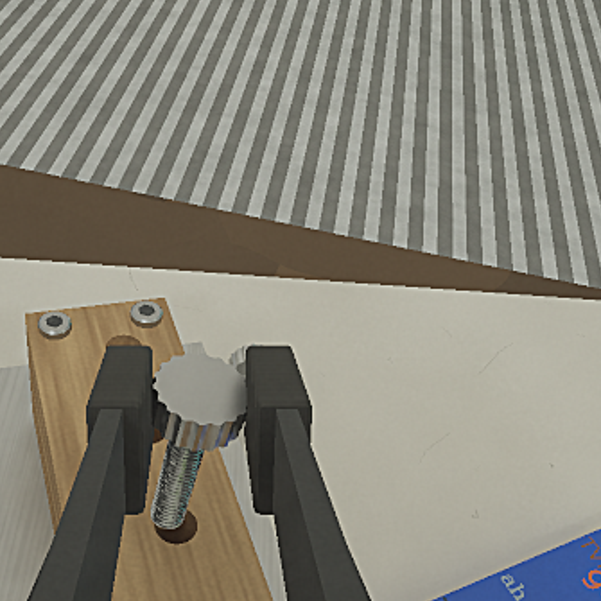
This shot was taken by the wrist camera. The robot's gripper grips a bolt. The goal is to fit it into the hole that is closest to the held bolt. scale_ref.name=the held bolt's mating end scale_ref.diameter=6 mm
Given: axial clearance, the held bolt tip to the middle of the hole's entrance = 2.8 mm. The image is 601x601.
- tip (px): (166, 515)
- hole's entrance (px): (176, 524)
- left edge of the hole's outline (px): (154, 522)
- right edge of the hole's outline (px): (197, 527)
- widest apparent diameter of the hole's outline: 44 px
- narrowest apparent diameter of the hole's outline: 37 px
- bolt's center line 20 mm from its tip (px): (188, 439)
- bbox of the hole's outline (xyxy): [154, 506, 197, 544]
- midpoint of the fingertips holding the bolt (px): (199, 393)
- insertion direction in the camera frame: [-0.10, 0.68, 0.72]
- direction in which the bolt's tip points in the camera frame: [-0.19, 0.71, 0.68]
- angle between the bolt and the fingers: 65°
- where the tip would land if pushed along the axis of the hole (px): (165, 524)

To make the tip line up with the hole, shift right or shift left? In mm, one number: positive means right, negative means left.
1.8

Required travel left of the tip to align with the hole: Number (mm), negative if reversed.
-1.8

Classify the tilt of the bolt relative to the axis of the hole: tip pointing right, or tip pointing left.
left

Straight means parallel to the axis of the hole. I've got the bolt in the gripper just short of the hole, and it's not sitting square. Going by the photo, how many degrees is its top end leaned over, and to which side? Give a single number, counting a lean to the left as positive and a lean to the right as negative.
-5°

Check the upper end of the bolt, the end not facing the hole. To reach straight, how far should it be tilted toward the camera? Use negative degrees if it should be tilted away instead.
3°
